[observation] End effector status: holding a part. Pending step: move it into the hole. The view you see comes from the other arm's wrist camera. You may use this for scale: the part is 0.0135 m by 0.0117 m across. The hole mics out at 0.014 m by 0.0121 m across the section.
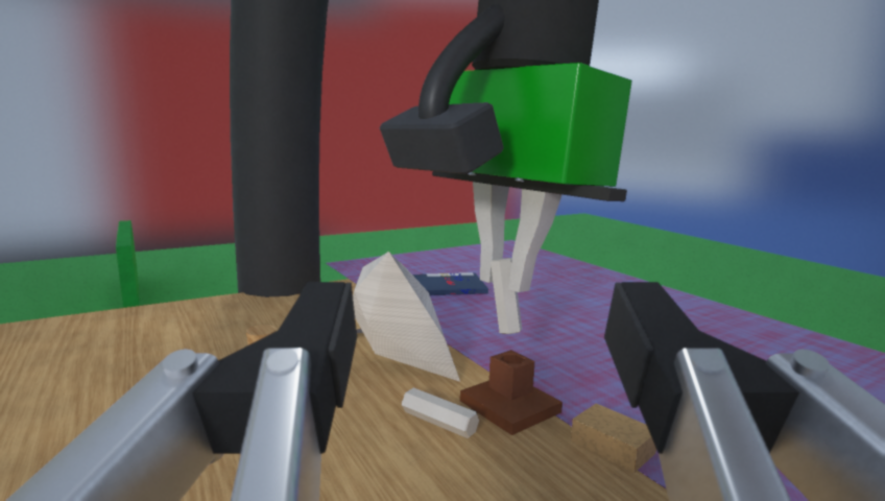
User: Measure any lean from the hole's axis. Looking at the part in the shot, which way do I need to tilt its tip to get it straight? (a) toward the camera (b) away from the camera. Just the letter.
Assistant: b
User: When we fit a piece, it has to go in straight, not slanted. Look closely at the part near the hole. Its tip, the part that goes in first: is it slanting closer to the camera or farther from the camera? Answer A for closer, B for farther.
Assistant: A
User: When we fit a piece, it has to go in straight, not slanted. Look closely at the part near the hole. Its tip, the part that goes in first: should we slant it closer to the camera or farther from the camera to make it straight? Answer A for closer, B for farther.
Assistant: B
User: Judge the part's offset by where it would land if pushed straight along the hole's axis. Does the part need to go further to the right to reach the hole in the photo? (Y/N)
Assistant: Y
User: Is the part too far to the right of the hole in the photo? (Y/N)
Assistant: N
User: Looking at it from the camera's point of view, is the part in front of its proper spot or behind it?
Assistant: behind
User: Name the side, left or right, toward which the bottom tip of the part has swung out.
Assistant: right
